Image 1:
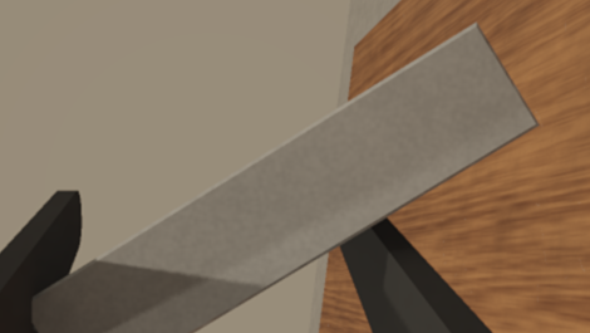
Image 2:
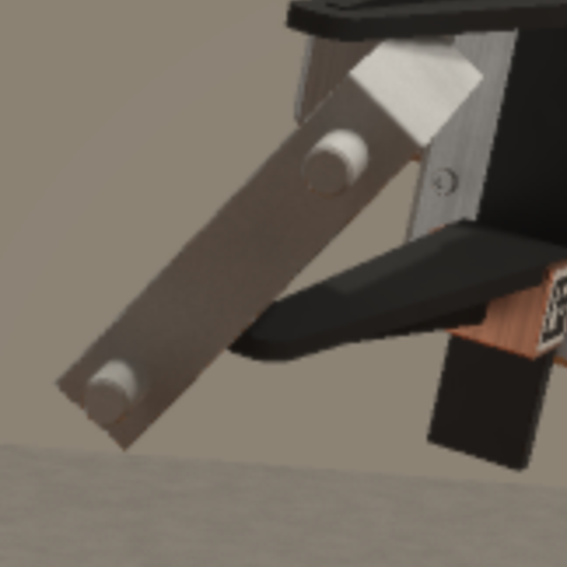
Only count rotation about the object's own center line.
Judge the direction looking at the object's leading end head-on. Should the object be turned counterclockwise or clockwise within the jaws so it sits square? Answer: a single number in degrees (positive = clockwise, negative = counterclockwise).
-32
